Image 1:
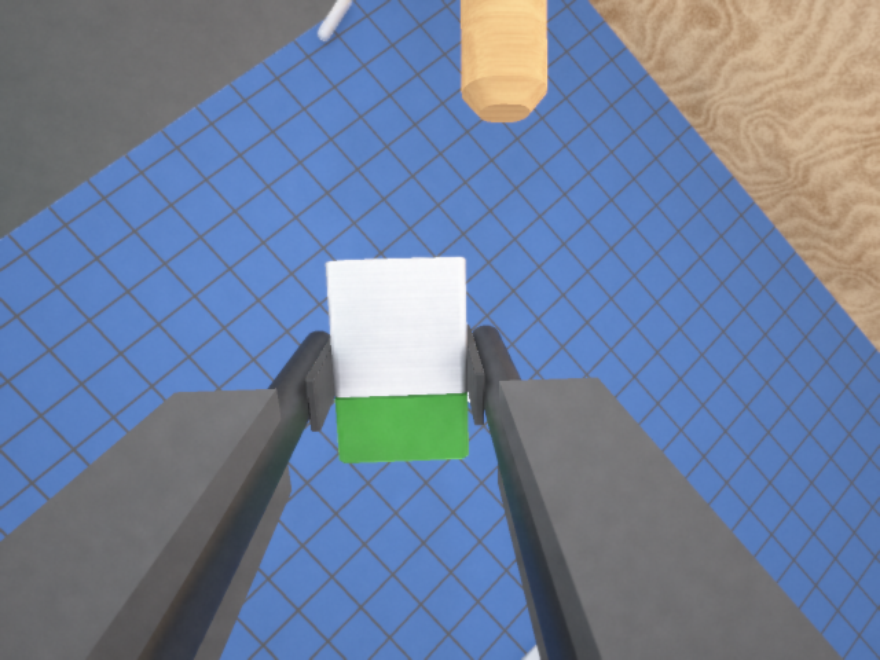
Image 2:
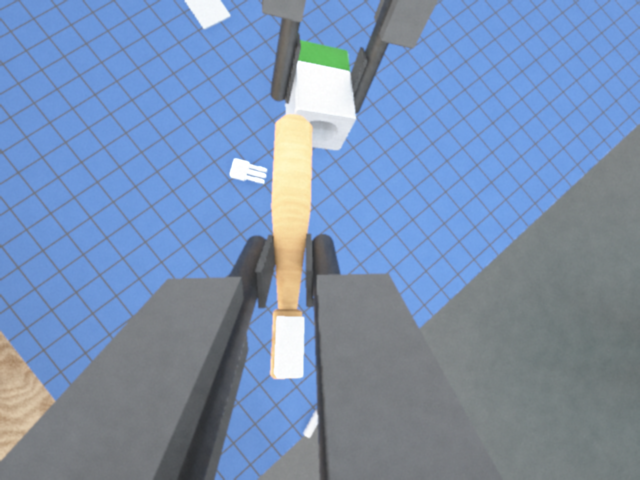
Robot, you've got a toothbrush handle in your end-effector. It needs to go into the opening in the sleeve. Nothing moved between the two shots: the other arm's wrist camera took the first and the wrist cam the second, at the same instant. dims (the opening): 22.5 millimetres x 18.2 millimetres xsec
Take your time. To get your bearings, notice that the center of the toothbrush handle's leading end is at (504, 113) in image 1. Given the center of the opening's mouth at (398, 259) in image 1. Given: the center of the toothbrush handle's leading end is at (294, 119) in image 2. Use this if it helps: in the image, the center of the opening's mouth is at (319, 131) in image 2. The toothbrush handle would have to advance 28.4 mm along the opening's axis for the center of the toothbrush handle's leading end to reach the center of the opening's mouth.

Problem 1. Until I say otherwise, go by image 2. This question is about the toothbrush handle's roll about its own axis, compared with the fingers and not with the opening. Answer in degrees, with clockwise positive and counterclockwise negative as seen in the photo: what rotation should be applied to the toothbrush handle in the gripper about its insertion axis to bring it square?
-13°
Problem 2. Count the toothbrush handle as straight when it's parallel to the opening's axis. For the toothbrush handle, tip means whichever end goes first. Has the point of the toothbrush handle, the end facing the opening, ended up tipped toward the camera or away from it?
Toward the camera
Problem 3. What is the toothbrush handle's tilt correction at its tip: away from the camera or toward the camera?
The tip needs 9° away from the camera.
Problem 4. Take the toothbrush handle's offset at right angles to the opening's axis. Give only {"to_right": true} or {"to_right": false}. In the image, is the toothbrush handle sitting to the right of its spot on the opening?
{"to_right": false}
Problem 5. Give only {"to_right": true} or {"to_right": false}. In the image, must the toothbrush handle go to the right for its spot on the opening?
{"to_right": true}
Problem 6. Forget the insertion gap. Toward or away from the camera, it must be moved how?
Away from the camera
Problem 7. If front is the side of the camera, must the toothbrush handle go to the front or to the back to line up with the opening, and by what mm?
To the back, 43.4 mm.
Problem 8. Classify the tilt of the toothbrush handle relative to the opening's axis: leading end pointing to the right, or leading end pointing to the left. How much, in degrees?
4° right
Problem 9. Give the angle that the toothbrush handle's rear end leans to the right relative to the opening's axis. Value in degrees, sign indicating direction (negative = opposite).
-4
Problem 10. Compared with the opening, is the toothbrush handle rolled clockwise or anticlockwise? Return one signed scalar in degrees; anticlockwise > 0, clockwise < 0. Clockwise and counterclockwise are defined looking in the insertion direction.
+1
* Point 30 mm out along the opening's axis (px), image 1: (394, 150)
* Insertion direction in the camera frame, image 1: [0.03, 0.99, 0.17]
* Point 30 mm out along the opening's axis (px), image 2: (322, 173)
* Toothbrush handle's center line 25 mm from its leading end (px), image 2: (292, 169)
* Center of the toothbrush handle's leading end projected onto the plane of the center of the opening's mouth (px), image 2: (292, 73)
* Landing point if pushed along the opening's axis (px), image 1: (504, 258)
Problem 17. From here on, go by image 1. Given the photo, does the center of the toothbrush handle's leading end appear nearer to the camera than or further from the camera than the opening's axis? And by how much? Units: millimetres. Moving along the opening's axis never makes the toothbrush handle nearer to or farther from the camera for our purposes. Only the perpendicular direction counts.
37.3 mm nearer
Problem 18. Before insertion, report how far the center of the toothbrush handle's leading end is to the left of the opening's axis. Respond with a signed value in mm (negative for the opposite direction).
-25.8
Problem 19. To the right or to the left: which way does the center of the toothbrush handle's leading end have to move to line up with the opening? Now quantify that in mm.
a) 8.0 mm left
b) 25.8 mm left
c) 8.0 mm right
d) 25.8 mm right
b
